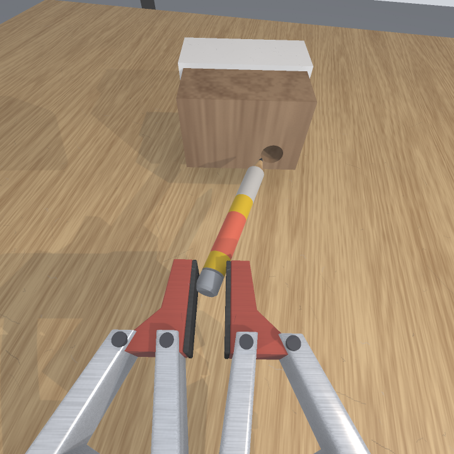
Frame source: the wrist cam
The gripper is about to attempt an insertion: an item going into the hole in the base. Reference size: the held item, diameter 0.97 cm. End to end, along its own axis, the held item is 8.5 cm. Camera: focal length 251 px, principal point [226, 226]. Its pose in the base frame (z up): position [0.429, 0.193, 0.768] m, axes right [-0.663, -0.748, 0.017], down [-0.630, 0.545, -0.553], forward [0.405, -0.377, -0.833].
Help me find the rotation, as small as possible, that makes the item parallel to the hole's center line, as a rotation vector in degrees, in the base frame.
[-1, -1, 19]
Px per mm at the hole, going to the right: 1.6
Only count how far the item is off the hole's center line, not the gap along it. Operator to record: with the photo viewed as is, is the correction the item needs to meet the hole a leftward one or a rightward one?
Rightward
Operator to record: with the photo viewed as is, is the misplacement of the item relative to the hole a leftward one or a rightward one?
Leftward
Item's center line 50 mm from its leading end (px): [233, 224]
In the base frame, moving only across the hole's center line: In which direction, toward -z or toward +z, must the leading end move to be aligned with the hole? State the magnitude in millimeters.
-z, 9.3 mm
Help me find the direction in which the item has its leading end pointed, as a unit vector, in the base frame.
[0.48, -0.88, -0.02]
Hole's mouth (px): [271, 154]
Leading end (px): [261, 158]
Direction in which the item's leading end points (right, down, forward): [0.34, -0.77, 0.54]
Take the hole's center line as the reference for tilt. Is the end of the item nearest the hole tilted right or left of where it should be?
right
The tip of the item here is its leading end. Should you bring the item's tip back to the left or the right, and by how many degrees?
The left, 18°
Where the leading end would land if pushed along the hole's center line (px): [260, 142]
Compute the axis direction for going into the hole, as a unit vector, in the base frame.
[0.74, -0.68, 0.00]
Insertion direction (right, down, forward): [0.02, -0.83, 0.55]
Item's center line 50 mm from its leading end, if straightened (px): [267, 231]
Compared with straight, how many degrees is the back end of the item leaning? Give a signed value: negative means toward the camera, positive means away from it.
-5°
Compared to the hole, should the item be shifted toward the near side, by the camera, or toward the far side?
Toward the far side, 11.0 mm.
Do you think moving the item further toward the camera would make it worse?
Yes
